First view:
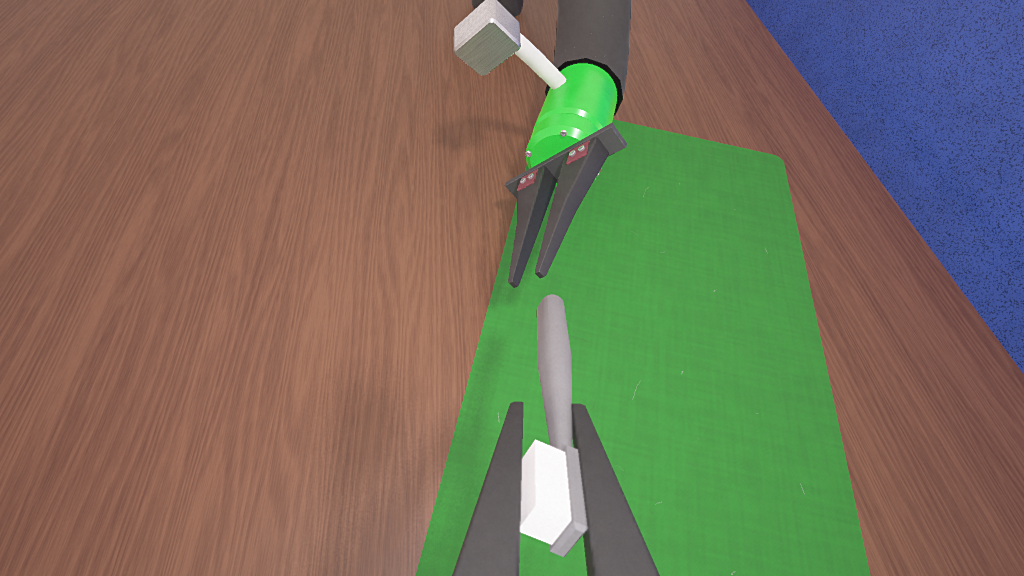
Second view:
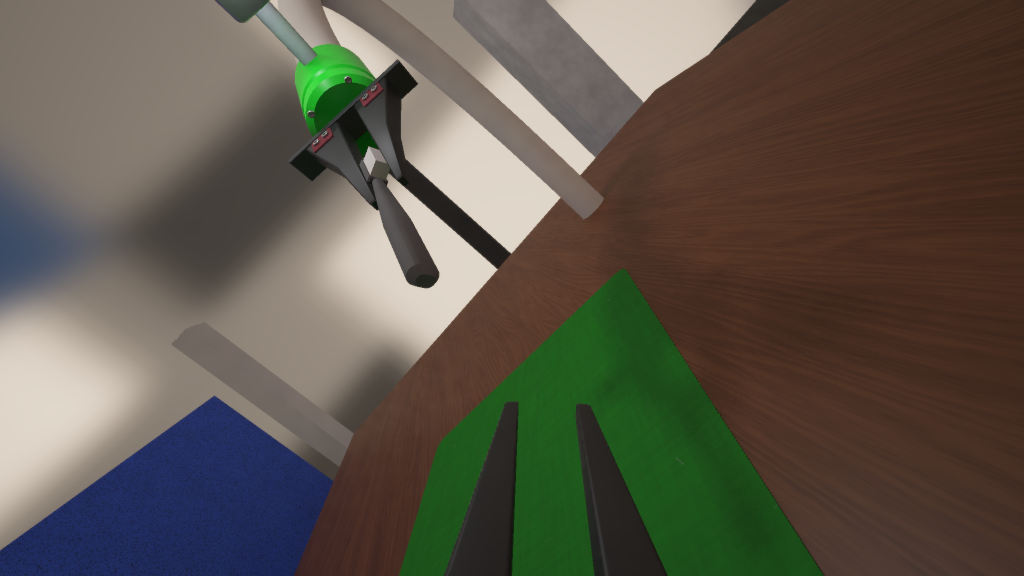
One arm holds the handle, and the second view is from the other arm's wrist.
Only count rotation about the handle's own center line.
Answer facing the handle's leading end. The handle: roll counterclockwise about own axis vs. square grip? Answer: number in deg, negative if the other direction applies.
26
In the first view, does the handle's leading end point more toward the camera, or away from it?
away
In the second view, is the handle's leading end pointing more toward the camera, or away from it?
toward
